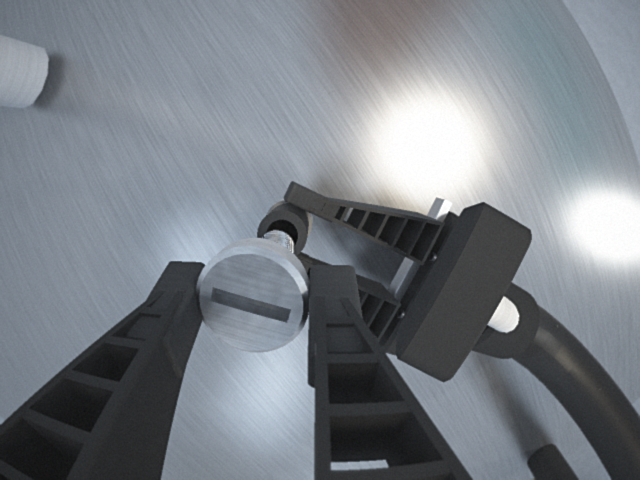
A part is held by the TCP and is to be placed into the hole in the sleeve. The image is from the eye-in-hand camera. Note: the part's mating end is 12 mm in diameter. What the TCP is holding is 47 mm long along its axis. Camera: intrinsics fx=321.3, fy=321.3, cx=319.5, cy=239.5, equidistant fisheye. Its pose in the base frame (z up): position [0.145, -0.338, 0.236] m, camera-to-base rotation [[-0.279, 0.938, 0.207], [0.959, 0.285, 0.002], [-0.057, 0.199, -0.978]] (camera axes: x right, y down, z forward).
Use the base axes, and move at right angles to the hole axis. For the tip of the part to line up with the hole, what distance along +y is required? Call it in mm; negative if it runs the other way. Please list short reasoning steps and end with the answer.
Move right ≈ -0.2 mm, along [-0.28, 0.96, -0.07]
Move toward the bottom of the picture ≈ -0.1 mm, along [0.96, 0.28, -0.01]
y: -0.2 × 0.96 + -0.1 × 0.28 = -0.2 mm
=> -0.2

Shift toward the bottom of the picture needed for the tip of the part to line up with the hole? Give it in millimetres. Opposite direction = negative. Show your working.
Tip at [276, 247], hole at [281, 235]
Gap along the axis ≈ 19.1 mm
Pushed straight in, it lands at [282, 235]
Its miss has a component of 0.4 px toward the bottom of the picture
Scale that way ≈ 2.52 px/mm
Offset = 0.4 / 2.52 = 0.2 mm
=> -0.2

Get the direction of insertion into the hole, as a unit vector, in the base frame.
[0.01, -0.07, -1.00]

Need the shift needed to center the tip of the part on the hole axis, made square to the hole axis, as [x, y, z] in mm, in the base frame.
[-0.1, -0.2, 0.0]

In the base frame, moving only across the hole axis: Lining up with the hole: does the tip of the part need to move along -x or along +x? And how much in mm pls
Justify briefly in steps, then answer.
Move right ≈ -0.2 mm, along [-0.28, 0.96, -0.07]
Move toward the bottom of the picture ≈ -0.1 mm, along [0.96, 0.28, -0.01]
x: -0.2 × -0.28 + -0.1 × 0.96 = 0.0 mm
=> 0.0 mm
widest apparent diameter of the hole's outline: 32 px
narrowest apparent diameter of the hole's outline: 31 px
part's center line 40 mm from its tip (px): [256, 291]
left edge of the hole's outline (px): [266, 235]
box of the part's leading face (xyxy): [259, 230, 293, 263]
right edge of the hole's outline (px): [298, 235]
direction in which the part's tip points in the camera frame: [-0.02, -0.21, 0.98]
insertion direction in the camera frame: [-0.01, -0.21, 0.98]
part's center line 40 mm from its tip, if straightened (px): [254, 291]
